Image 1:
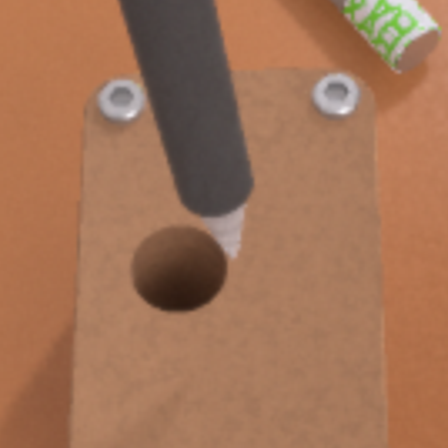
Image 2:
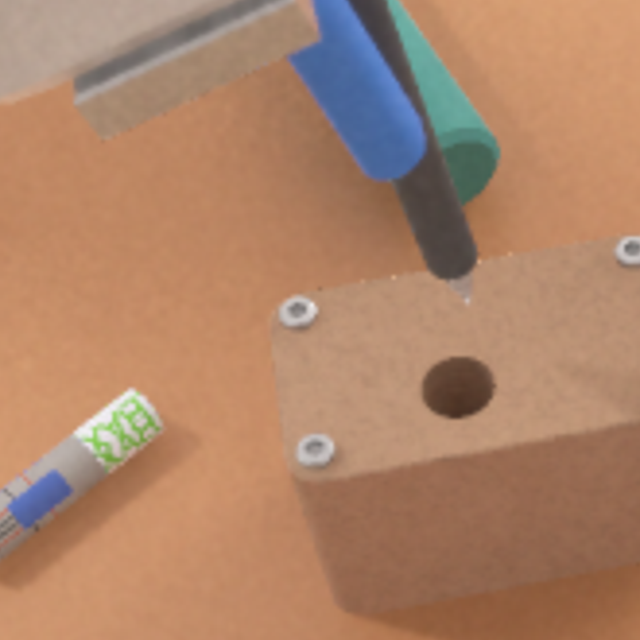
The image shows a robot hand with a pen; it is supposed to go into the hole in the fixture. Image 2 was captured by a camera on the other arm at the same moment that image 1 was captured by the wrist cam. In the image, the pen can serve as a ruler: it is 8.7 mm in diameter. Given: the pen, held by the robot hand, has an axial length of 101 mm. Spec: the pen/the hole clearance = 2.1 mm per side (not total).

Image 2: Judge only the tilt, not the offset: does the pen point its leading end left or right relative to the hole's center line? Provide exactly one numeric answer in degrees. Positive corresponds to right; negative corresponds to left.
5.8

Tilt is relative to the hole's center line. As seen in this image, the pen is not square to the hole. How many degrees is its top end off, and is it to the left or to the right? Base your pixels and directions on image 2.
5.8 degrees, to the left

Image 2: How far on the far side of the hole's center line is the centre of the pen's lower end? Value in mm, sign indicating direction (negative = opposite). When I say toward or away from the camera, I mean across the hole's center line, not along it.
7.5

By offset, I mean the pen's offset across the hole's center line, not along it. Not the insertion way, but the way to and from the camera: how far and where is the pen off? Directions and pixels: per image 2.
7.5 mm too far from the camera

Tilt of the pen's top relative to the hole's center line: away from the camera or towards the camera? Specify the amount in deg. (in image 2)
6.7° towards

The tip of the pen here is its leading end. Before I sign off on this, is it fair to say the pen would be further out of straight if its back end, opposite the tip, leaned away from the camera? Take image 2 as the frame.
No
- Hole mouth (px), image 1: (178, 268)
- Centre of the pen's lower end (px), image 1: (233, 255)
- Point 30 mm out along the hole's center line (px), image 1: (162, 152)
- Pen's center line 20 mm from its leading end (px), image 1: (208, 158)
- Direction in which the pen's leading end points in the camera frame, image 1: [0.20, 0.43, 0.88]
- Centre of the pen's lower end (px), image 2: (469, 302)
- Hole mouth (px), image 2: (458, 387)
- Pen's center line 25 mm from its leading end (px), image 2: (438, 224)
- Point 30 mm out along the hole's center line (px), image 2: (436, 279)
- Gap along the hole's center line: 12.9 mm
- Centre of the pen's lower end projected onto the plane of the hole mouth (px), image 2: (477, 347)
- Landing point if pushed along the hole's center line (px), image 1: (235, 299)
